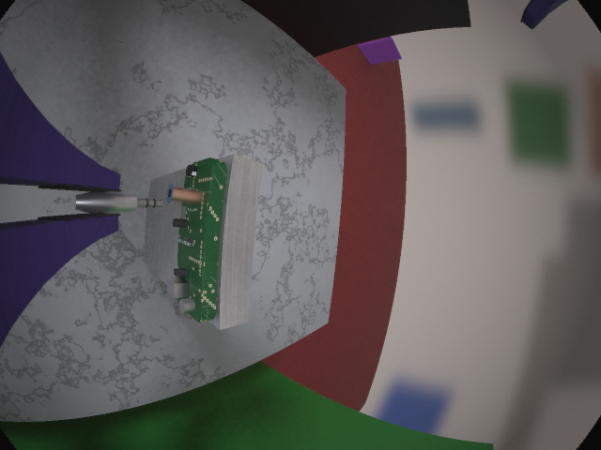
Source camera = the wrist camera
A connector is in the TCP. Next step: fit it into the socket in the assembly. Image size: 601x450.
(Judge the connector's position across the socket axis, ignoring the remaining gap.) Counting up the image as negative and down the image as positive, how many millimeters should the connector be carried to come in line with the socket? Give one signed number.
-4.6 mm

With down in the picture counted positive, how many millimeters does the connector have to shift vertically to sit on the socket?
-4.6 mm

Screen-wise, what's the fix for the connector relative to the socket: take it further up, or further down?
Take it further up on the screen.

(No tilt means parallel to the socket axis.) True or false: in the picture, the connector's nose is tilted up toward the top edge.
True

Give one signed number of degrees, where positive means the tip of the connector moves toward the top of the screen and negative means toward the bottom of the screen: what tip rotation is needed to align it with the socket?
-4

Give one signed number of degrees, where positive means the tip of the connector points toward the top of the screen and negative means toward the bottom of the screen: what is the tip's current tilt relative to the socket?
4

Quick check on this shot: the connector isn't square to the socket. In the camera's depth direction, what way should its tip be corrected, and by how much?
Toward the camera, 16°

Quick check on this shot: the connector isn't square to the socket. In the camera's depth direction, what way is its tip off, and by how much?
Away from the camera, 16°
